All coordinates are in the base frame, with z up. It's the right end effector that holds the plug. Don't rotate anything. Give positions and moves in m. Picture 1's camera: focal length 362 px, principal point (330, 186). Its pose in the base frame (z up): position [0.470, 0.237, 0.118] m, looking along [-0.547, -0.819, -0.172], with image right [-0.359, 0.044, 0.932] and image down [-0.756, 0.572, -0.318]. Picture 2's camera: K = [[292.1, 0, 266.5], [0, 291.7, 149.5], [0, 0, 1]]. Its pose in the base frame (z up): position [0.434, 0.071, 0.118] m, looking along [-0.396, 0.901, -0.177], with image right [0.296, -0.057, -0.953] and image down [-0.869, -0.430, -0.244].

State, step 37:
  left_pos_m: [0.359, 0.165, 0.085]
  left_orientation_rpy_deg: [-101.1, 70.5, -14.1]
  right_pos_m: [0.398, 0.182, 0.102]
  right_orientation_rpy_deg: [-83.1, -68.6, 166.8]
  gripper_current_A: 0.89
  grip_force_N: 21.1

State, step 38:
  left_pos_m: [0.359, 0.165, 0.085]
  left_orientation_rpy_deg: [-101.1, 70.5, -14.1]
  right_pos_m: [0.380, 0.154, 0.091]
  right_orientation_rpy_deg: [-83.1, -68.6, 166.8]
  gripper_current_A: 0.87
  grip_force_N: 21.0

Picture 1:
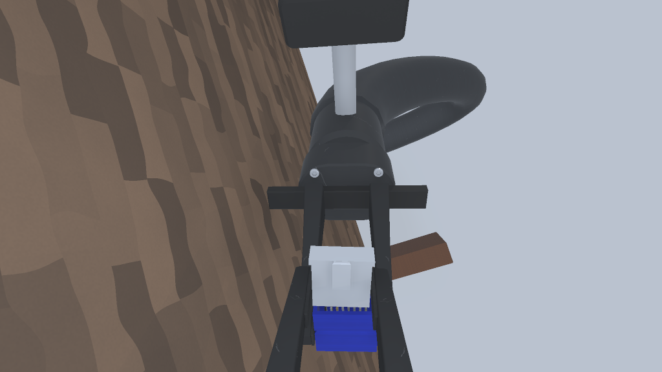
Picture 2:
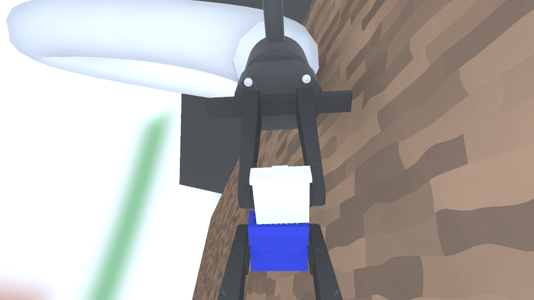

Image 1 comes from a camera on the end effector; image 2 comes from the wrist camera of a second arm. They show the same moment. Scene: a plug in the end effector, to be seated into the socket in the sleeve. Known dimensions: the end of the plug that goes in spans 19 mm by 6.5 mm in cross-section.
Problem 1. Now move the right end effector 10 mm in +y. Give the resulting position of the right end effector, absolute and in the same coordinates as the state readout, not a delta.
[0.380, 0.164, 0.091]
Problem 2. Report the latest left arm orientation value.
[-101.1, 70.5, -14.1]
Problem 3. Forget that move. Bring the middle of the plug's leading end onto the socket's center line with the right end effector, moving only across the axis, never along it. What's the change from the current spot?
[-0.001, 0.001, 0.001]
